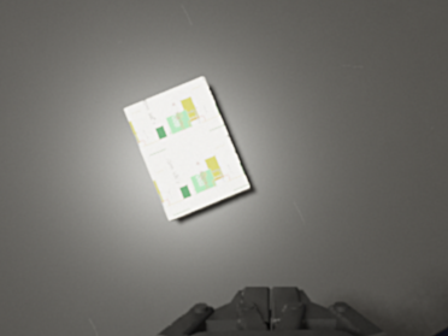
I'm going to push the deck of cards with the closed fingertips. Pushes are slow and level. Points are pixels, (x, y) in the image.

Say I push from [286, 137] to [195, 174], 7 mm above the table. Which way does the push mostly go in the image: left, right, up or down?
left

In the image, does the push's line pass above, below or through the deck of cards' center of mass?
Below it

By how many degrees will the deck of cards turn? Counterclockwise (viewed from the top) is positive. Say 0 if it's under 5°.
-48
